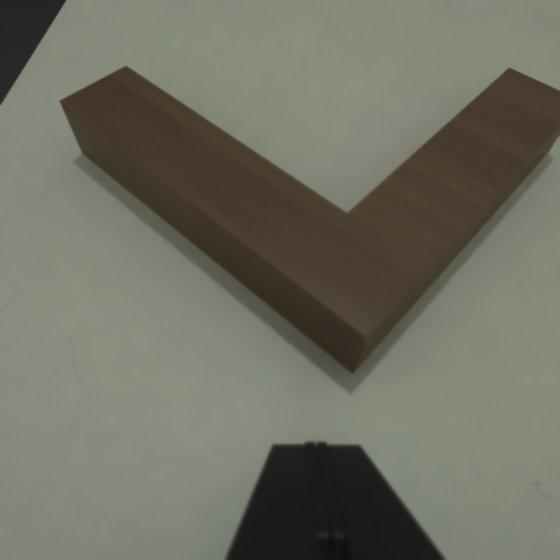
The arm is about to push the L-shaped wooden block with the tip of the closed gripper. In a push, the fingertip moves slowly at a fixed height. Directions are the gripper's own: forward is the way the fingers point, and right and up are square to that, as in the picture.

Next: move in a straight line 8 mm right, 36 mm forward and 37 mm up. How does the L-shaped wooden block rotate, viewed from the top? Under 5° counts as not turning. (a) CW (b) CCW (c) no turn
b

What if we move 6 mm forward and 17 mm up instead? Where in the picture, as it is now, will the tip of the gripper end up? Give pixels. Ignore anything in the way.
[315, 377]

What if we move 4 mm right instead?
[333, 458]
